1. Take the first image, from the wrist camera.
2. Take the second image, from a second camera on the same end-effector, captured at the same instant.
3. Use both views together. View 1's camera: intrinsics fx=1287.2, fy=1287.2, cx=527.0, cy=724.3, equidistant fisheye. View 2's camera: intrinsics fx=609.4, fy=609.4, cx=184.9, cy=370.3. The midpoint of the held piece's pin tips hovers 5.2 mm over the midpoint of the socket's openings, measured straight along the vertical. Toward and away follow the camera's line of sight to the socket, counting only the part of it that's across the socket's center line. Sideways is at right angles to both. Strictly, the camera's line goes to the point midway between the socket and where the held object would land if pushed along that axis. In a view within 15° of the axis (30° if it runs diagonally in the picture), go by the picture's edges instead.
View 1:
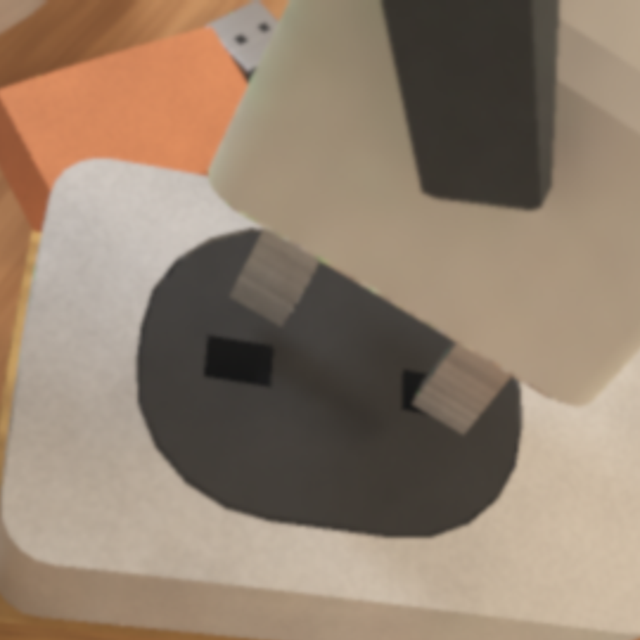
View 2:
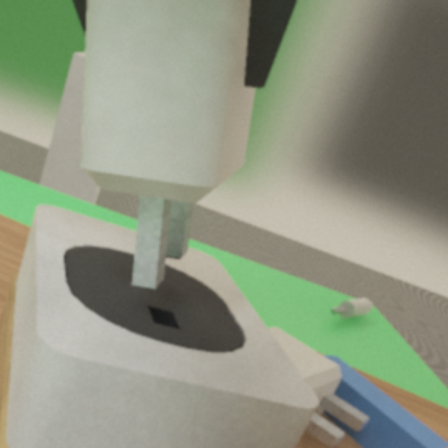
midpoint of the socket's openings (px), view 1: (338, 377)
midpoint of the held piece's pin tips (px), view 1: (352, 356)
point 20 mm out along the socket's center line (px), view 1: (404, 290)
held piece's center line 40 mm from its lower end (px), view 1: (542, 75)
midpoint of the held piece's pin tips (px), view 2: (162, 268)
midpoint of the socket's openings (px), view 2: (153, 293)
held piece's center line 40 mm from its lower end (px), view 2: (187, 29)
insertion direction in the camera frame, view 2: [-0.35, 0.84, 0.41]
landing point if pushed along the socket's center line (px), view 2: (153, 293)
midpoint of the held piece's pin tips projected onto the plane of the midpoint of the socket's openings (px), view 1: (336, 377)

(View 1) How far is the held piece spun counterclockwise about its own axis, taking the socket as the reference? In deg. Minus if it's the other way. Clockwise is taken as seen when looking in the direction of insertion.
-24

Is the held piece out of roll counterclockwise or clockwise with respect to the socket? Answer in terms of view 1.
clockwise

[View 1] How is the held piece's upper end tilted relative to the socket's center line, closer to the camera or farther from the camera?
farther

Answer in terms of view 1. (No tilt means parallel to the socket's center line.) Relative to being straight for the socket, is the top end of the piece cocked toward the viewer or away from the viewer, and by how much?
Away from the viewer, 14°

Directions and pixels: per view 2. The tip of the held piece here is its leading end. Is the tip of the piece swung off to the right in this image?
Yes.

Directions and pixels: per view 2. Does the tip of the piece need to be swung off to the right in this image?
No.
